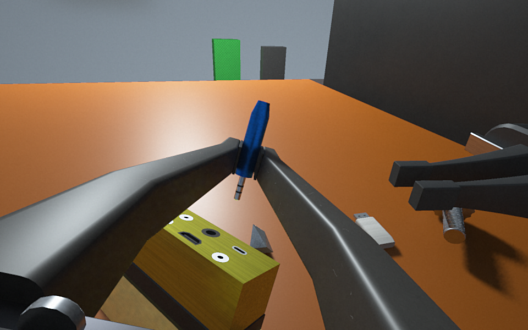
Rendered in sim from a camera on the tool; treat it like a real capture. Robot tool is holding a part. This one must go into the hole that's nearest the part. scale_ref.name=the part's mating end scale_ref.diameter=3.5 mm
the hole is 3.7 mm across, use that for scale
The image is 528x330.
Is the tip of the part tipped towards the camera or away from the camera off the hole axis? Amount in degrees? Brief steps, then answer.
If it were straight, the part would be seen about 74° from end-on
It's seen about 72° from end-on
Its tail end leans 74 - 72 = 2° towards the camera, so its tip points away from the camera
Answer: away, 2 degrees
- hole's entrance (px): (220, 257)
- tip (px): (236, 199)
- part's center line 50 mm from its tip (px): (262, 108)
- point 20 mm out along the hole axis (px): (229, 223)
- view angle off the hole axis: 62 degrees
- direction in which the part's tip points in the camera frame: [-0.28, 0.95, 0.16]
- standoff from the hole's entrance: 34.0 mm
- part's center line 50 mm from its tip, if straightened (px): (262, 108)
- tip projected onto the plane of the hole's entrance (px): (220, 257)
